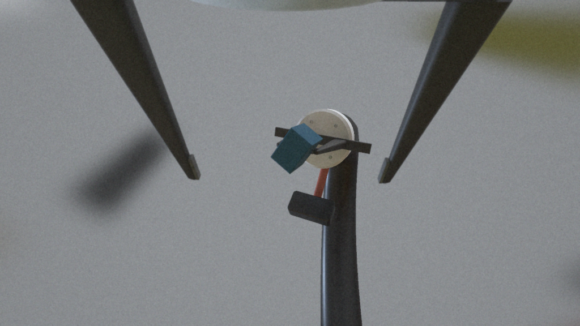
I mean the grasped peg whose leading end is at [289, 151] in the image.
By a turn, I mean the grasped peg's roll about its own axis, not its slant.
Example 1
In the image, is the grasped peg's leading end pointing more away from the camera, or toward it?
toward
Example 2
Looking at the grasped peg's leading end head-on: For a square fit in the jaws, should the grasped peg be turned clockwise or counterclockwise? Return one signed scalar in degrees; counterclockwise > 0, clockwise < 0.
+29.5
